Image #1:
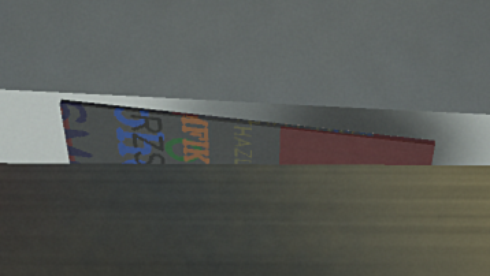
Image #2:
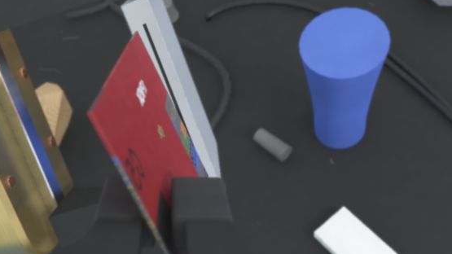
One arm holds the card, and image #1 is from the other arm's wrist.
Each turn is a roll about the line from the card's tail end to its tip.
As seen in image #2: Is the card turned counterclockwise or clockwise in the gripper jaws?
counterclockwise

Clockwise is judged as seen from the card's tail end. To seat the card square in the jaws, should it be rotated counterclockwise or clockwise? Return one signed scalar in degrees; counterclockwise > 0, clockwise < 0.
-27
